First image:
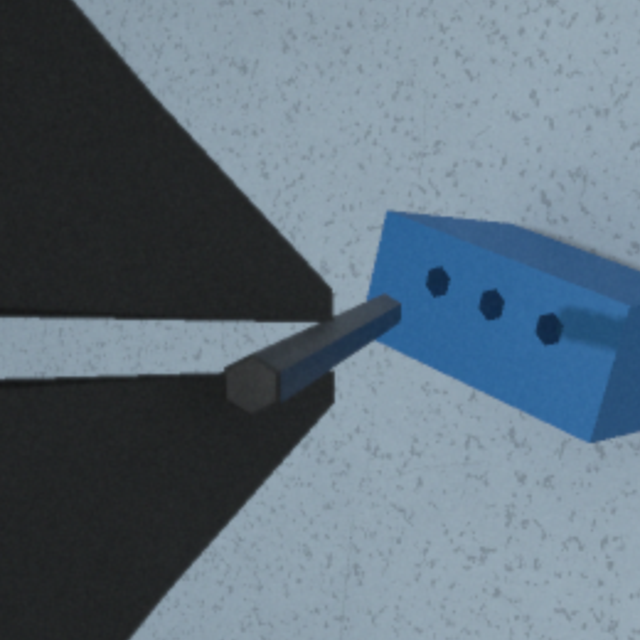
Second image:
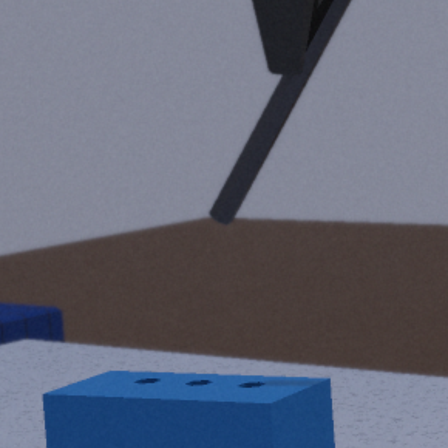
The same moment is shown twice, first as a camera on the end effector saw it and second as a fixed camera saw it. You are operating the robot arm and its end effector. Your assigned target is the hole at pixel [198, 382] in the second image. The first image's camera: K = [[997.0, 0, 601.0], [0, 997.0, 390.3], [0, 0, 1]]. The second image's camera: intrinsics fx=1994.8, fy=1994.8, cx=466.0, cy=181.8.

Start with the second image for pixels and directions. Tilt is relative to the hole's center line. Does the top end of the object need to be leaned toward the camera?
No
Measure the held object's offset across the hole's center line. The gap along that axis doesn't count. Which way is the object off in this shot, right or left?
It's off to the right.
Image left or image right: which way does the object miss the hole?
Image right
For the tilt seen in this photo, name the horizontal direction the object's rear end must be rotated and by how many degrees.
Left, 30.4°
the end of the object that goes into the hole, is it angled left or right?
left
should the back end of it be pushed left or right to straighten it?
left
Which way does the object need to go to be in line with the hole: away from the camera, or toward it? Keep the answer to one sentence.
It needs to go away from the camera.
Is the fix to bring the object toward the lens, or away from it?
Away from the lens, 2.2 mm.
